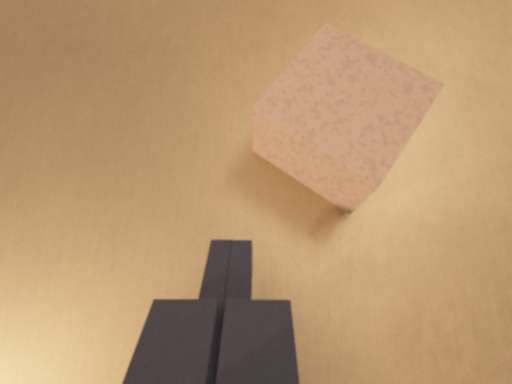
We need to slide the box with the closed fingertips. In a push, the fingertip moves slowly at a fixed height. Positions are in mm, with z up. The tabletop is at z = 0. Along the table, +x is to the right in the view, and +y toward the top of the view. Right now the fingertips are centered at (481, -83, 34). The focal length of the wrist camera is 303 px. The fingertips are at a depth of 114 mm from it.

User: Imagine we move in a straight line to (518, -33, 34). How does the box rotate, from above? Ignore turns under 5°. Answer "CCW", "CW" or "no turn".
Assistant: no turn

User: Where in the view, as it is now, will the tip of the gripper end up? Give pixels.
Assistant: (321, 136)

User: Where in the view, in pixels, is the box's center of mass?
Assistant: (338, 121)

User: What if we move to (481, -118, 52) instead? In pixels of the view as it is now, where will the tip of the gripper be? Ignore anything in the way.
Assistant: (223, 371)

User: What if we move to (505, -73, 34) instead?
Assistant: (295, 225)

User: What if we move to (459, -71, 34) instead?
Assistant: (176, 221)

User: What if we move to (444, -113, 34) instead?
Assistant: (120, 341)

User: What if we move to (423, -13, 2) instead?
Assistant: (135, 134)

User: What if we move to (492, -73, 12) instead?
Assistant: (260, 238)

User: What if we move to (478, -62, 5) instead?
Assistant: (232, 217)
